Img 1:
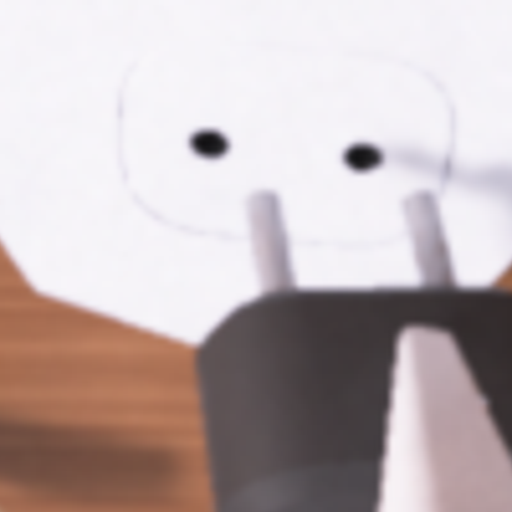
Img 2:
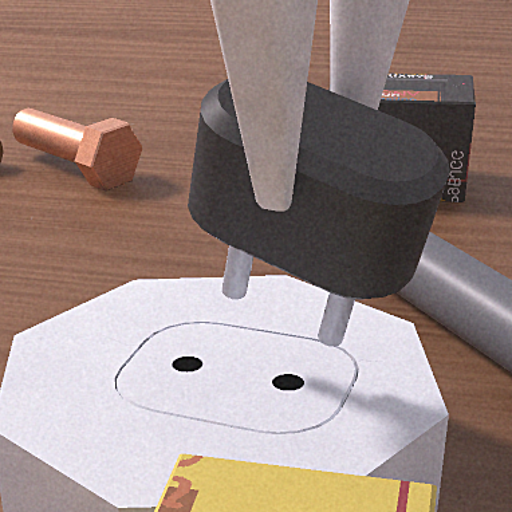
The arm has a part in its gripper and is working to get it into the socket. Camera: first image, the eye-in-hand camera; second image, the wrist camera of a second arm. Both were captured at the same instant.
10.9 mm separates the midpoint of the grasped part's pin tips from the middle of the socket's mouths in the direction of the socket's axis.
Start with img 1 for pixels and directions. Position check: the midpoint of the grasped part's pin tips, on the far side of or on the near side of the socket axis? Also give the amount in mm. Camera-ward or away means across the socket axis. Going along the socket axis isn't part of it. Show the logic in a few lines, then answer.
Img 1: tip at (341, 196), socket at (286, 150)
Img 2: tip at (281, 316), socket at (236, 373)
Let g be the gap along the axis, d the offset away from img 1's camera, and s the offset to the right in img 1
s ≈ 7.0 mm
In img 1 it looks 4.7 mm out along the axis: 0.68 g + 0.74 d - 0.02 s = 4.7
In img 2 it looks 9.8 mm out along the axis: 0.85 g - 0.49 d - 0.16 s = 9.8
Solving: g = 10.9 mm, d = -3.4 mm
Final answer: 3.4 mm to the near side
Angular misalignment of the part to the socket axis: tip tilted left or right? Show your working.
Tip at (341, 196)
20 mm back along its center line: (374, 349)
If it were straight, that would be at (335, 329)
The difference has a component of 40.7 px right
At about 9.38 px/mm, that's 40.7 / 9.38 = 4.3 mm
Its back end leans asin(4.3 / 20) = 12° that way, so its tip points left
Final answer: Left
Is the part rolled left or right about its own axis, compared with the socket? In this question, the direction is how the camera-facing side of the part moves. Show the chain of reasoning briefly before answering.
Across its tip, its midline runs from (244, 196) to (434, 196)
Matched to the socket, that would run from (242, 205) to (437, 187)
So it's rolled about 9° right
Final answer: Right
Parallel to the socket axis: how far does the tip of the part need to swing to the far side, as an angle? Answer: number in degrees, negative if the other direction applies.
12
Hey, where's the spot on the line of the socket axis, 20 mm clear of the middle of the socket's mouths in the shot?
(275, 270)
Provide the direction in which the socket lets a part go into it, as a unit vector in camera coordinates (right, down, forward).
[0.02, -0.70, 0.71]
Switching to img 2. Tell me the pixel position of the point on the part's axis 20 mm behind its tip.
(302, 225)
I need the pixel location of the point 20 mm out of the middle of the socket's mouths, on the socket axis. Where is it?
(236, 271)
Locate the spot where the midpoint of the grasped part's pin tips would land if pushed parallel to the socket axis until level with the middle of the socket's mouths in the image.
(280, 369)
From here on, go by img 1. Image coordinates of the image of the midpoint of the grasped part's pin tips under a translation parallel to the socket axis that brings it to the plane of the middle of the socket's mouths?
(344, 134)
